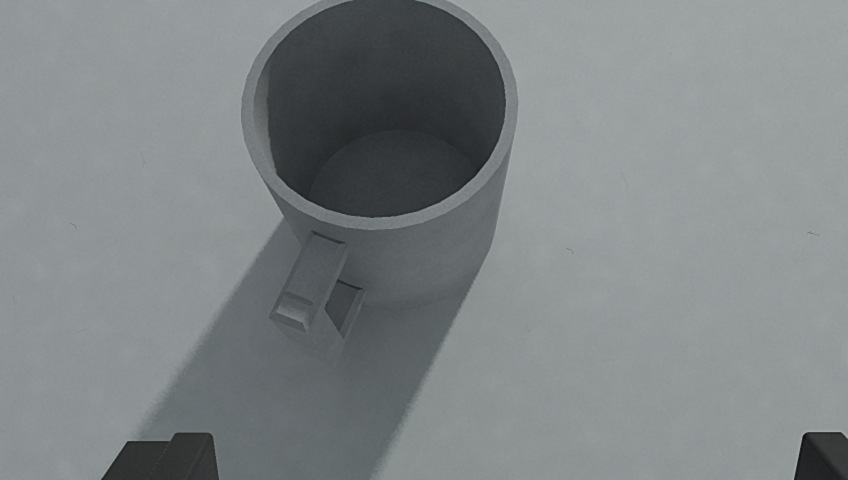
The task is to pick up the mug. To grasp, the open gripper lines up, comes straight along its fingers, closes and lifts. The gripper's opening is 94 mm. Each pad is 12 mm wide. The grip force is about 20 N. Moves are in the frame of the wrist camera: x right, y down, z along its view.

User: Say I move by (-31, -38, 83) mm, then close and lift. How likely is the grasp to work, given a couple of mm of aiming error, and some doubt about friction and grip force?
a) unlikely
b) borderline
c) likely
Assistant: b
